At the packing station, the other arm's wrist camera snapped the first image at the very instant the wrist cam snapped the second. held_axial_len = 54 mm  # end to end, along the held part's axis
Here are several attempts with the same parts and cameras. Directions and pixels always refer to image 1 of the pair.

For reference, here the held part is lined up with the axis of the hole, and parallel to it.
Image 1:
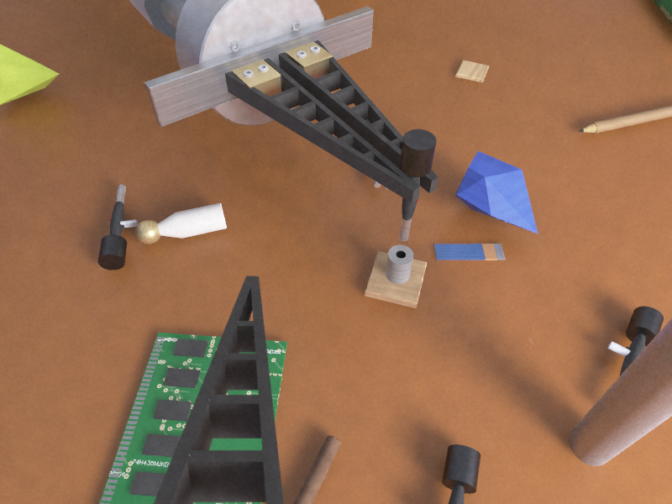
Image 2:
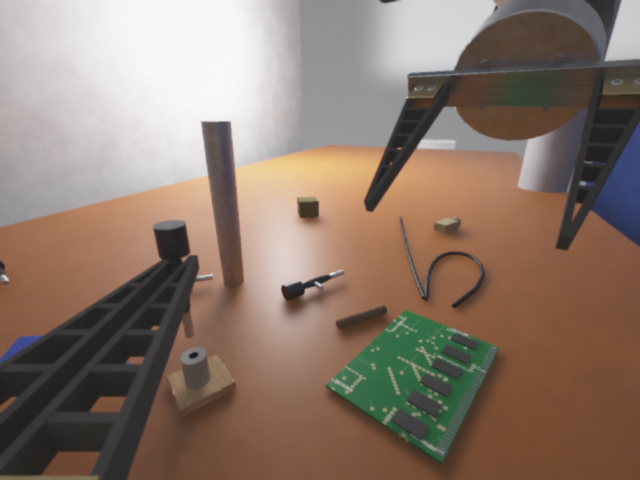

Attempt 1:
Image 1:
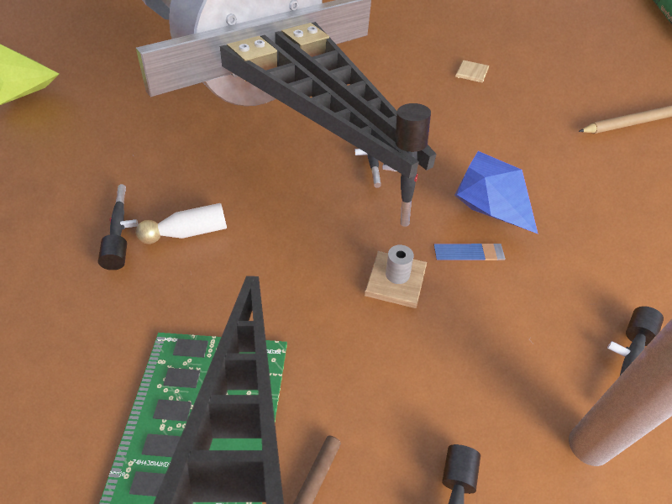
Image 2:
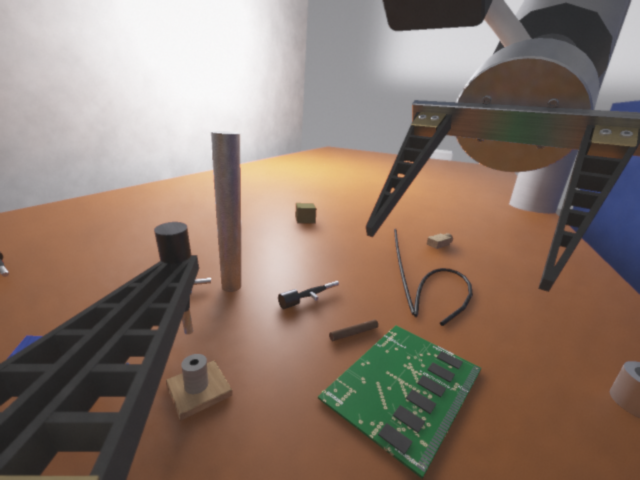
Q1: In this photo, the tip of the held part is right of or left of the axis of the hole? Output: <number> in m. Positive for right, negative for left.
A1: -0.001
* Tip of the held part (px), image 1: (404, 223)

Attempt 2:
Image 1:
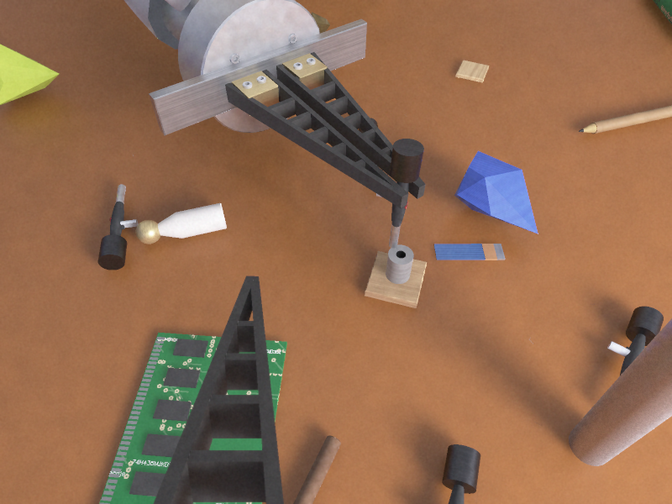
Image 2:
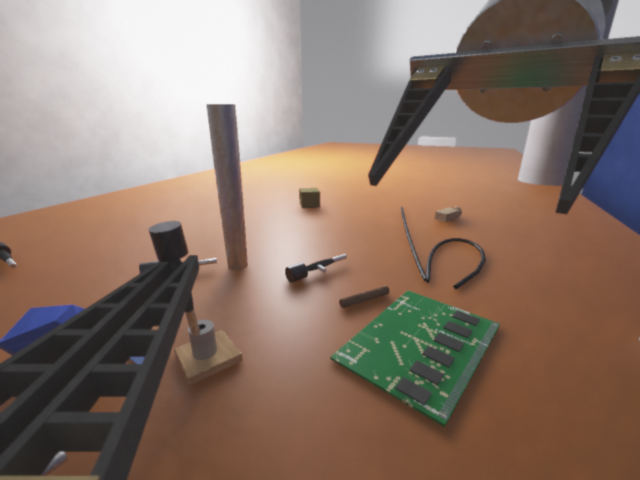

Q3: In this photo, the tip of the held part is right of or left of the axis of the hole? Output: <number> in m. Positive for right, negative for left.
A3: -0.004
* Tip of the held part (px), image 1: (392, 245)

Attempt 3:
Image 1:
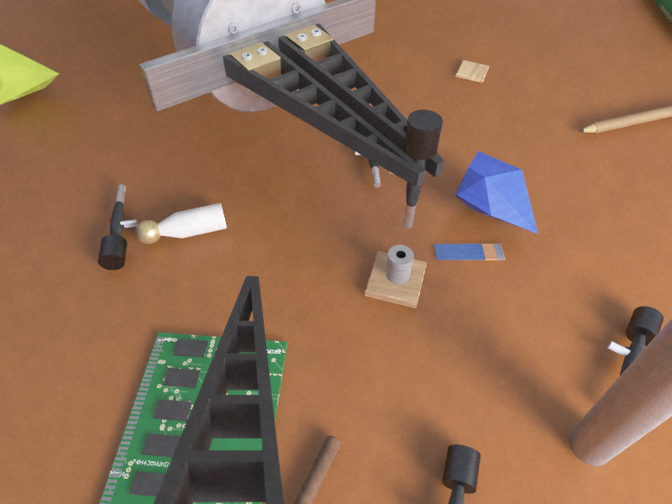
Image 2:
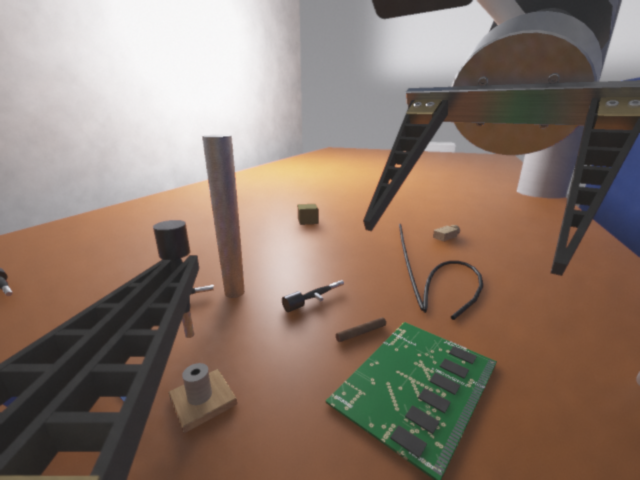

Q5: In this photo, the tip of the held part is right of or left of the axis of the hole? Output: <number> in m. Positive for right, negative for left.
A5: 0.001
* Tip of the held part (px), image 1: (407, 225)

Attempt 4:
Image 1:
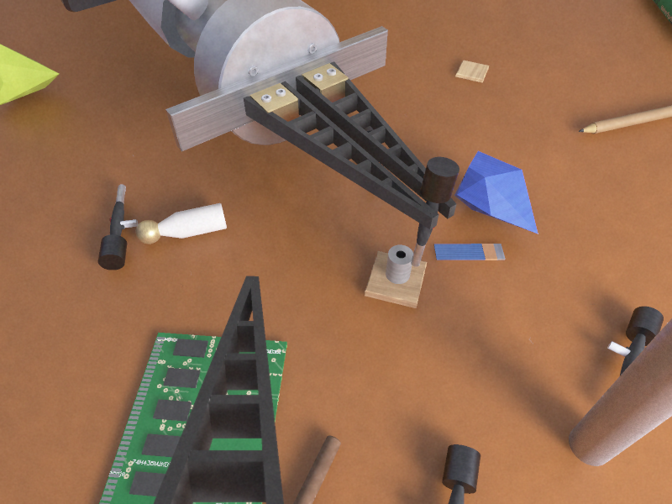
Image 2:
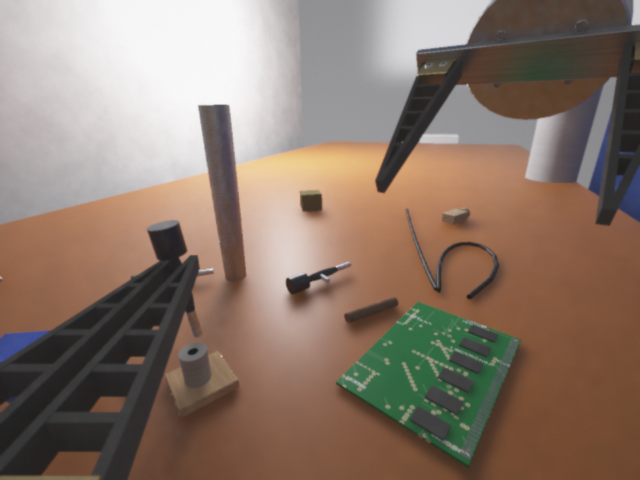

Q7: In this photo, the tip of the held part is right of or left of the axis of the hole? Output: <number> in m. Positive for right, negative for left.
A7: 0.007
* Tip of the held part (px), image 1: (415, 263)

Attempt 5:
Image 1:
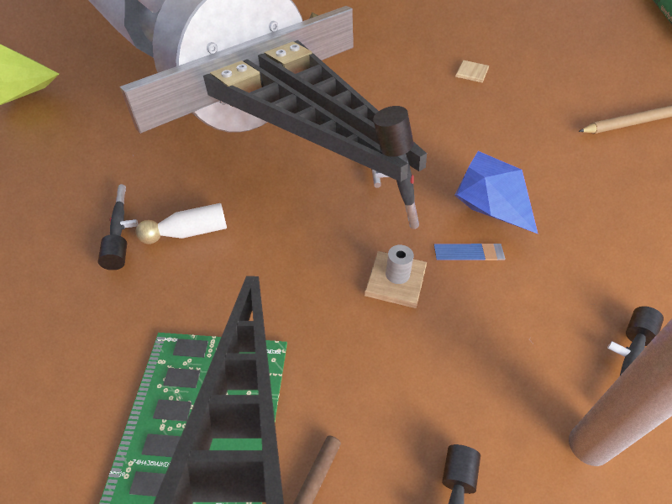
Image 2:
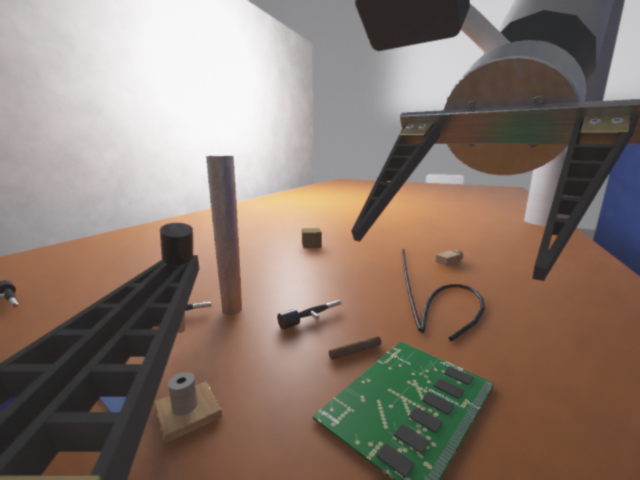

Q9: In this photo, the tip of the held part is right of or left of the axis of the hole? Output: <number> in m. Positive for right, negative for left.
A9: 0.004
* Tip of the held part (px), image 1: (414, 225)
